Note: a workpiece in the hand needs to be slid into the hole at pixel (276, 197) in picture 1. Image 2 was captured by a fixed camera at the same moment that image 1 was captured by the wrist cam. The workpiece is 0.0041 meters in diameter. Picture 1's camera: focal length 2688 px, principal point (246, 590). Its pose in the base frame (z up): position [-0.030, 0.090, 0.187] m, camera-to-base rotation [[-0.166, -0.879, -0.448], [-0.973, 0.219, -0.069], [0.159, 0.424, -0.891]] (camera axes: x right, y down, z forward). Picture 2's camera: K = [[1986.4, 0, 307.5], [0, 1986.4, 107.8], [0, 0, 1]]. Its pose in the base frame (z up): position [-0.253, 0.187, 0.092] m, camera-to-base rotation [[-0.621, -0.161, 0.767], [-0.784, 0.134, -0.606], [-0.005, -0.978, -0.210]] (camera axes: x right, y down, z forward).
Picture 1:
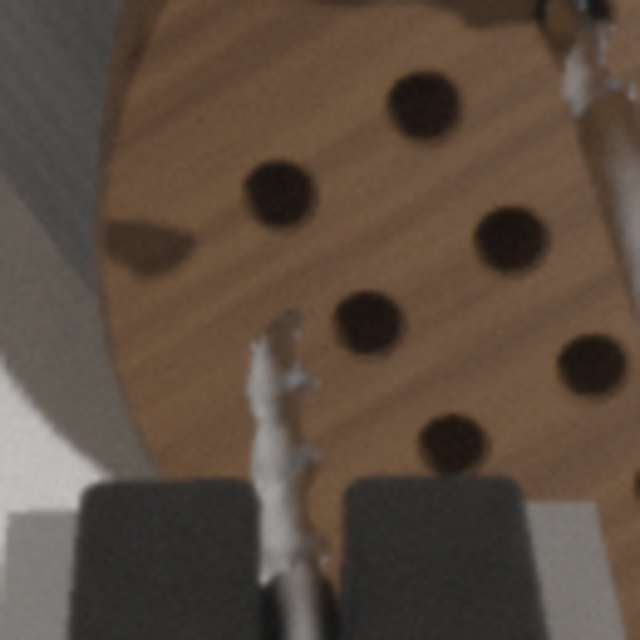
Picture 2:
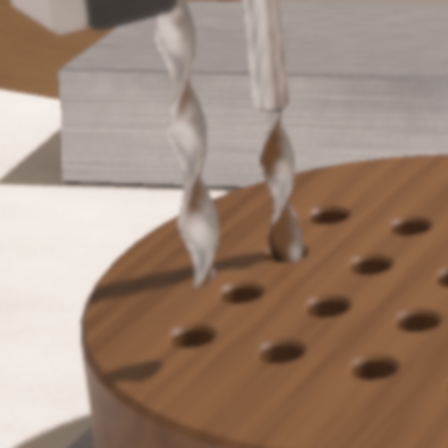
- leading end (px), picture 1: (279, 331)
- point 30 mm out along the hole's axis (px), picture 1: (289, 411)
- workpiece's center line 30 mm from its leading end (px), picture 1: (296, 564)
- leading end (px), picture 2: (205, 278)
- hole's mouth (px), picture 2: (191, 336)
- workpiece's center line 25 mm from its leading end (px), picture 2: (177, 51)
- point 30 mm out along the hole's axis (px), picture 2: (160, 76)
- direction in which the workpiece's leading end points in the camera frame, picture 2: [0.09, 0.94, 0.33]
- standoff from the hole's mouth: 8.9 mm
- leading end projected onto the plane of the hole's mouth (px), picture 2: (214, 354)
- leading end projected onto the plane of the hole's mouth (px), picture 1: (276, 272)
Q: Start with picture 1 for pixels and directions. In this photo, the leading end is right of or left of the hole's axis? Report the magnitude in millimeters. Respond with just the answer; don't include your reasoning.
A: left, 0.3 mm
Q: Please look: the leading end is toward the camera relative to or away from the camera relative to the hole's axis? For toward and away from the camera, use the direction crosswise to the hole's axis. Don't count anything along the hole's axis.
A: away
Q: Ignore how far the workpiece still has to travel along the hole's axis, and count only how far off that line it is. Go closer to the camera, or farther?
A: Closer.
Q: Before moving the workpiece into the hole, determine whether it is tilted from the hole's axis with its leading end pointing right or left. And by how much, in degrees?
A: 0°
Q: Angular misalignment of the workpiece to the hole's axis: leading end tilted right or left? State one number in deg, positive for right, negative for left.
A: 0
